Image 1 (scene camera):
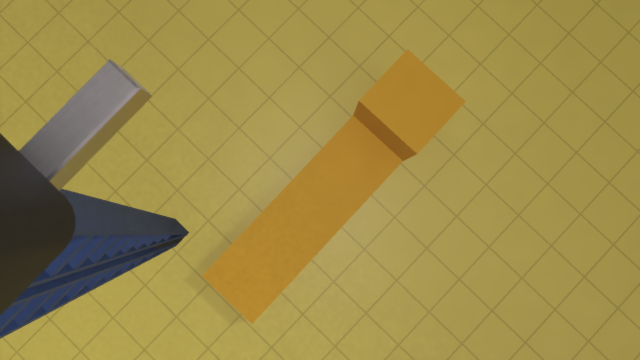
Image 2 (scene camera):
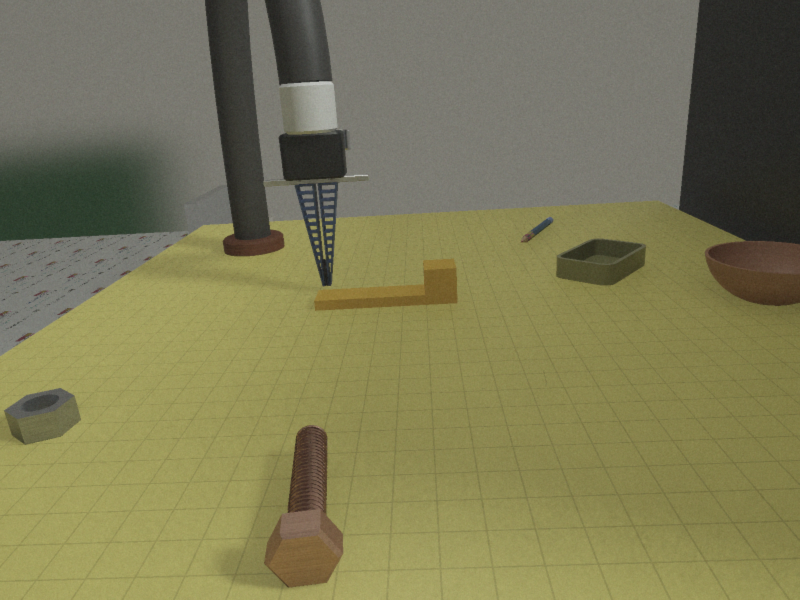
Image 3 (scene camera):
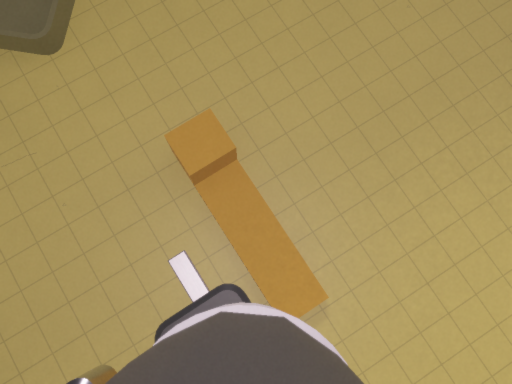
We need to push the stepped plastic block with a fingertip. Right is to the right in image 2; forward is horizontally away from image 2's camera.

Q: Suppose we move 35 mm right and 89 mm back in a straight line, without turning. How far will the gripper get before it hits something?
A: About 24 mm
